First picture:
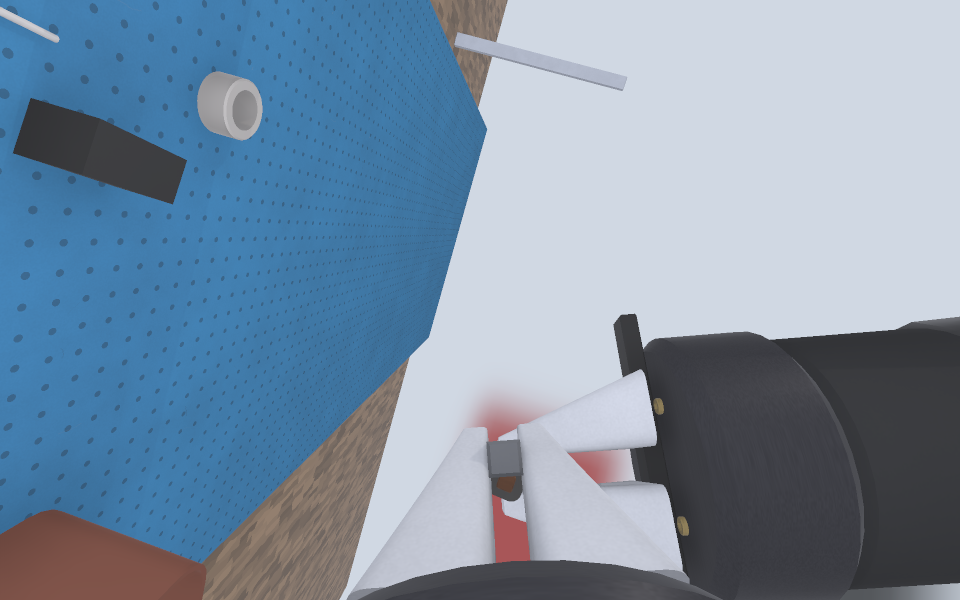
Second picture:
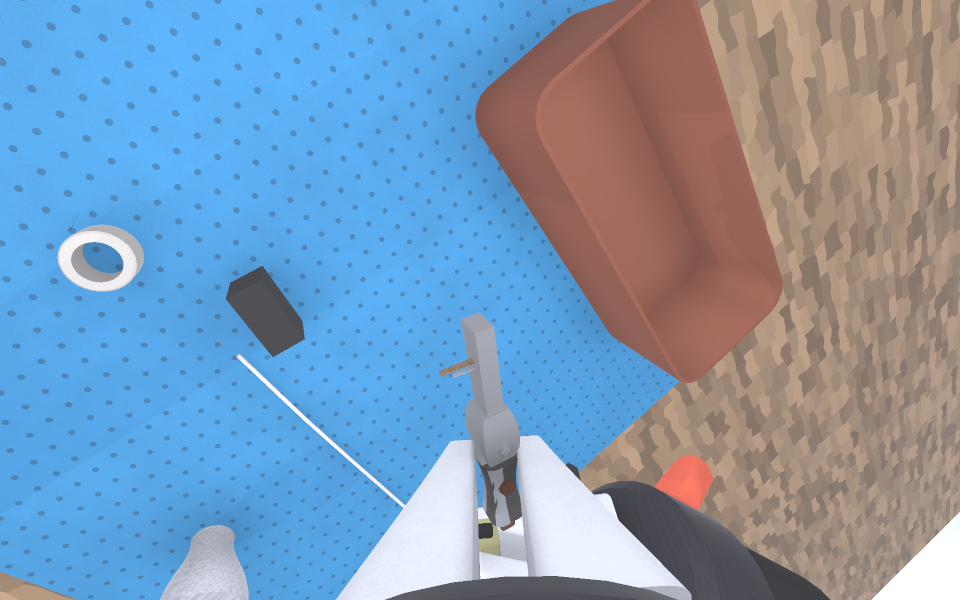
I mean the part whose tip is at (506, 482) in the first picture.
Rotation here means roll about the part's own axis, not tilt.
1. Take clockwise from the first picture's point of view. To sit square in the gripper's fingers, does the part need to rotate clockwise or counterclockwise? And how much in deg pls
Counterclockwise, 25.3°
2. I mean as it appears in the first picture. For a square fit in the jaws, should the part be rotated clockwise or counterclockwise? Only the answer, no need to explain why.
Counterclockwise
